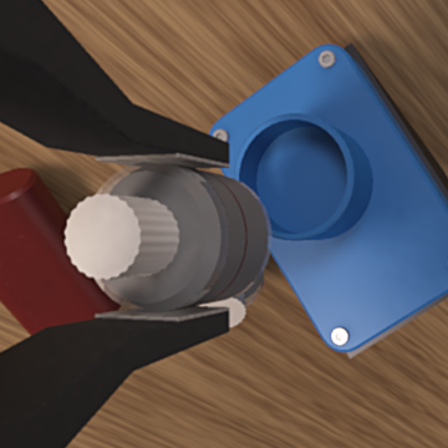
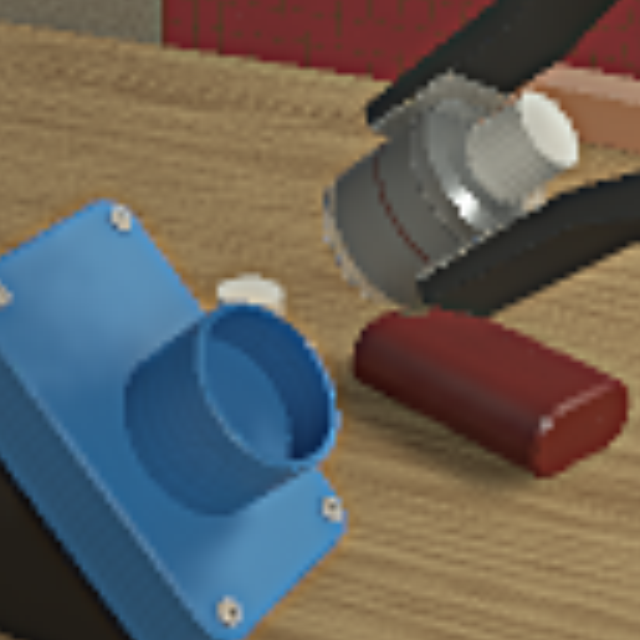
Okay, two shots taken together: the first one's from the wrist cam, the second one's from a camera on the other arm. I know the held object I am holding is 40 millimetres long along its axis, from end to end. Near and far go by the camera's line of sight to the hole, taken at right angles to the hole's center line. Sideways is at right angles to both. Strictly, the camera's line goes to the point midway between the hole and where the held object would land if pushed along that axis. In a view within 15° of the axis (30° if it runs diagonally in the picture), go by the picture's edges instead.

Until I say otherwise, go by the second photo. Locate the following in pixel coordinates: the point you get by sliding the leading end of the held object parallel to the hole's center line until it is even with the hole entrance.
(286, 311)
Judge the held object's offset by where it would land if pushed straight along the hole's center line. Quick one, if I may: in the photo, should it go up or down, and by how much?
Down, 8.8 mm
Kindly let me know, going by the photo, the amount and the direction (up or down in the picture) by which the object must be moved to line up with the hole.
Down, 8.8 mm
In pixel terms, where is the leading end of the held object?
(376, 248)
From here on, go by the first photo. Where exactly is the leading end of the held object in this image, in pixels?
(216, 237)
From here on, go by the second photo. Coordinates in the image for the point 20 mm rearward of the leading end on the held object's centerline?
(459, 191)
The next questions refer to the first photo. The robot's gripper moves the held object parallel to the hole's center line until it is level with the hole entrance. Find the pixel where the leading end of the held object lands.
(258, 237)
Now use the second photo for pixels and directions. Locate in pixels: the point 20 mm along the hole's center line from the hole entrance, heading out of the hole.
(349, 331)
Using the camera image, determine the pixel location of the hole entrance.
(269, 383)
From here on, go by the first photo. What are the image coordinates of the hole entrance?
(292, 176)
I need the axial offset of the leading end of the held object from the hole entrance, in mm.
23.2
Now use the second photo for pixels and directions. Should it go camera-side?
Yes.
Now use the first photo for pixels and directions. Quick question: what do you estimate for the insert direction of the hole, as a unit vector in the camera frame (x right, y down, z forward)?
[0.23, 0.00, 0.97]
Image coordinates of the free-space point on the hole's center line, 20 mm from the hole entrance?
(260, 169)
